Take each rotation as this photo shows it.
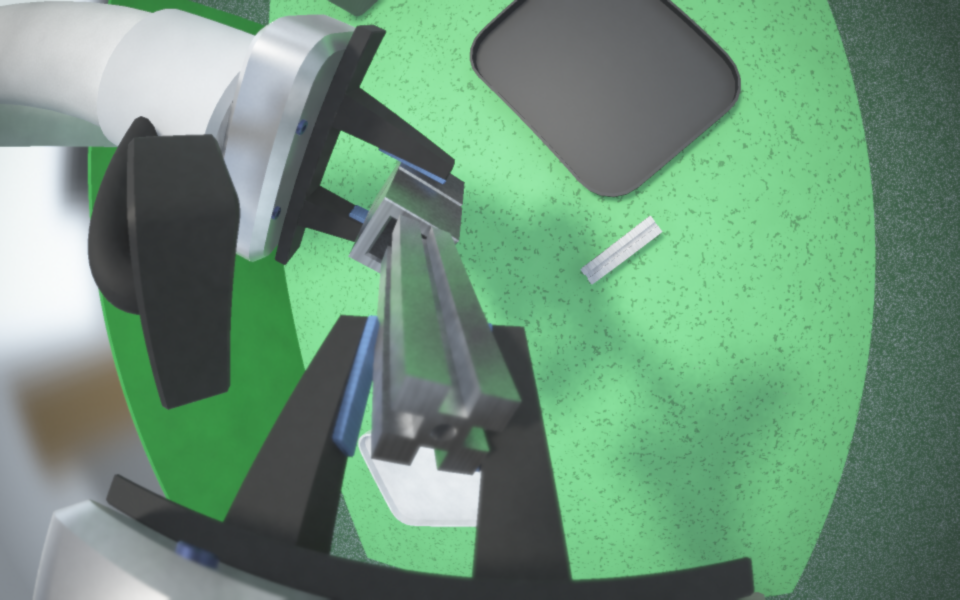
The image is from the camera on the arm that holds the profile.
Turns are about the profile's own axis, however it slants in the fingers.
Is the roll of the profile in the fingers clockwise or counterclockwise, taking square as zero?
Clockwise

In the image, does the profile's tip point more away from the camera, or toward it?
Away

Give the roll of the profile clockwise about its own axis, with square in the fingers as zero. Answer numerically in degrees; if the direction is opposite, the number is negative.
23.2
